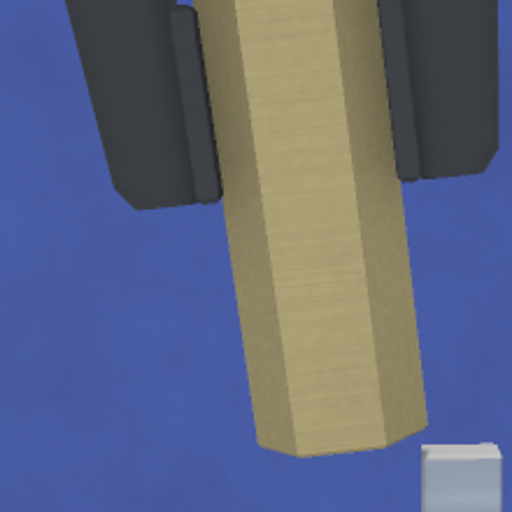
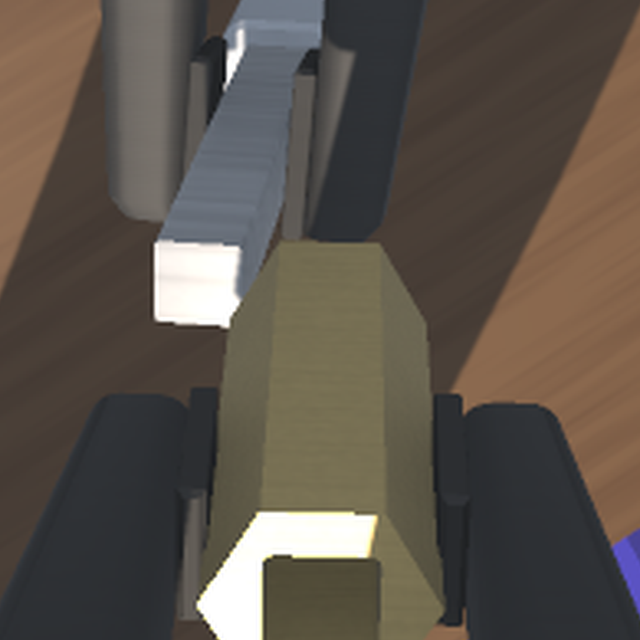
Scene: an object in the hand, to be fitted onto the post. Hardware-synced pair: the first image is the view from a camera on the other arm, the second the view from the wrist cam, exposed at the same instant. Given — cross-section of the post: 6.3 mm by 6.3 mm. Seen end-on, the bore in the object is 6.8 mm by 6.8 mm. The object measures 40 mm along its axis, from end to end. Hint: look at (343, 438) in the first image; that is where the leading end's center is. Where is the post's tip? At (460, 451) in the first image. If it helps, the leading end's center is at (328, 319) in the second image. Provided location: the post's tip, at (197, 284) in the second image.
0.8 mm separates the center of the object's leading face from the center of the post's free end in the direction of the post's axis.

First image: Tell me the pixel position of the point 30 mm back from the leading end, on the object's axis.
(293, 55)
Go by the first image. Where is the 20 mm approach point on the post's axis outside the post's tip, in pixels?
(460, 199)
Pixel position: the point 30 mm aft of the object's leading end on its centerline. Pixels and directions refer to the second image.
(322, 523)
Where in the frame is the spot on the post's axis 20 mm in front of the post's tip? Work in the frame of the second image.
(147, 409)
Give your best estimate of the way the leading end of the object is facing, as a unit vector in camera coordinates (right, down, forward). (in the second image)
[0.00, -0.42, 0.91]
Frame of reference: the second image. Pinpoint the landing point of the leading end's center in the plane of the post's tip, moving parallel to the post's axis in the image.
(329, 314)
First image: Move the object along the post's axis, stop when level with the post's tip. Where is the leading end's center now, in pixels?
(343, 448)
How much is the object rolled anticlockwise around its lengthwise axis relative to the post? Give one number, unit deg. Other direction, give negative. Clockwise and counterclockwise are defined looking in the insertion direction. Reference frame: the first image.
0
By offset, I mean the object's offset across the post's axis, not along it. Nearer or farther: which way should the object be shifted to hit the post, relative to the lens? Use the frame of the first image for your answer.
Nearer
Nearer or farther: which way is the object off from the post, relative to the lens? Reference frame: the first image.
Farther
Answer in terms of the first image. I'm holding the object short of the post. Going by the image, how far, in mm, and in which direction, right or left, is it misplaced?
9.6 mm, left
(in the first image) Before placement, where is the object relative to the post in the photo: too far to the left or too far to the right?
It's too far to the left.
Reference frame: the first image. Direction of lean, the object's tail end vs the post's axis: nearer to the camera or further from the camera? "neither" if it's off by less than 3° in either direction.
neither
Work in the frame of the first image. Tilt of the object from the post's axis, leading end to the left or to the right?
Right
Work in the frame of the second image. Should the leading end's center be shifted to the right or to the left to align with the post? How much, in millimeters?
Left, 9.7 mm
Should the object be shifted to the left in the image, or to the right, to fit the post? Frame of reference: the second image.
It should be shifted to the left.
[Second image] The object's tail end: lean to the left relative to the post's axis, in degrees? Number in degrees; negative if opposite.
-5
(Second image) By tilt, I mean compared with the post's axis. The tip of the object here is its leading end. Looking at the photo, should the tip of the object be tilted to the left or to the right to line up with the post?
To the right.
